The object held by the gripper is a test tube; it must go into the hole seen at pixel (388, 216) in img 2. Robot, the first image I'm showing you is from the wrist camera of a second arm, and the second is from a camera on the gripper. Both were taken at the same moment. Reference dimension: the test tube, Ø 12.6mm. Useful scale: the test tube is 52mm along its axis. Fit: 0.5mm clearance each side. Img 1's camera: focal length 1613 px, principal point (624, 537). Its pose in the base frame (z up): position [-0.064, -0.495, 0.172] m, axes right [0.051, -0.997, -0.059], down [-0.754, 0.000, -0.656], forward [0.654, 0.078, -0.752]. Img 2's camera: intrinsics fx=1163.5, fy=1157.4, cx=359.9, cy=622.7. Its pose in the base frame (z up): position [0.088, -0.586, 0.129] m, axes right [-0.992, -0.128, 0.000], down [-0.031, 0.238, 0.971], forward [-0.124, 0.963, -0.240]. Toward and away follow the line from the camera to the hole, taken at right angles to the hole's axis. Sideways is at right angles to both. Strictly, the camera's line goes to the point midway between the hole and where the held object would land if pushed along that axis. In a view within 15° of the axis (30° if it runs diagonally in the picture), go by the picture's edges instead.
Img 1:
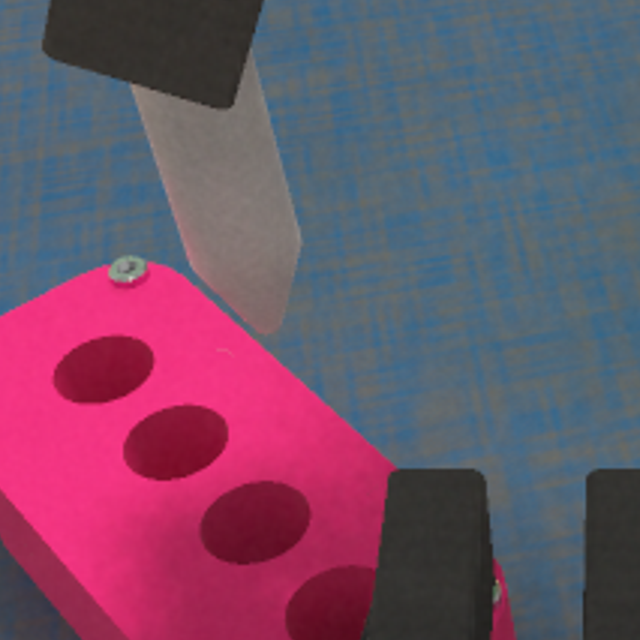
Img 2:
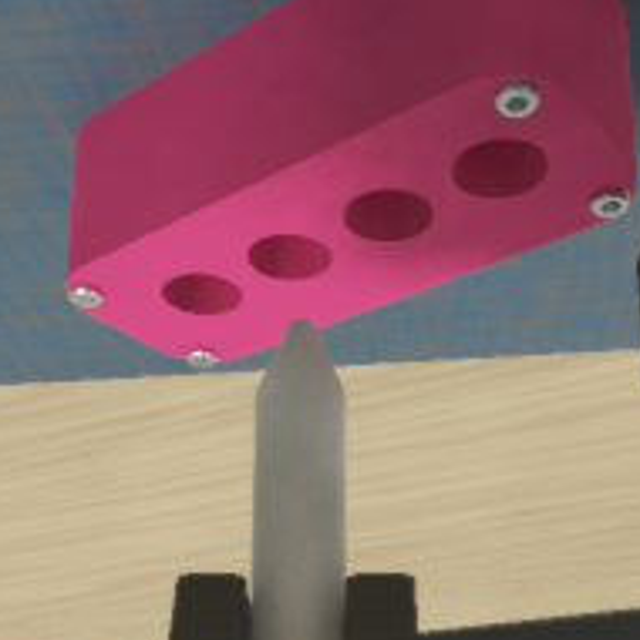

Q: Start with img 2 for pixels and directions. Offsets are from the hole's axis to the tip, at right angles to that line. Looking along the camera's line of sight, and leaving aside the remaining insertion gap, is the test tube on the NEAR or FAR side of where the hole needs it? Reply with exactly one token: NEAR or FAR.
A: NEAR

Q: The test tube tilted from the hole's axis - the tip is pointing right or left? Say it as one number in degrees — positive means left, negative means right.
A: 0

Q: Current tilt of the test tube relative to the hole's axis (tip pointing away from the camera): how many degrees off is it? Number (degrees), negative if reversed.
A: 0
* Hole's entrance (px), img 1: (255, 521)
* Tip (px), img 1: (268, 325)
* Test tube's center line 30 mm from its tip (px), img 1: (203, 106)
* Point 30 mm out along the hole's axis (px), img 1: (191, 337)
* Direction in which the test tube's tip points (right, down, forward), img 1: [0.06, 0.66, 0.75]
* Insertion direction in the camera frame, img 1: [0.06, 0.66, 0.75]
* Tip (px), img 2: (301, 322)
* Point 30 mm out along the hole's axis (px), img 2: (389, 402)
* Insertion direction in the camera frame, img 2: [0.00, -0.97, 0.24]
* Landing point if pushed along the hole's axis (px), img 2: (303, 195)
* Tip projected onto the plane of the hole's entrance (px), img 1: (304, 445)
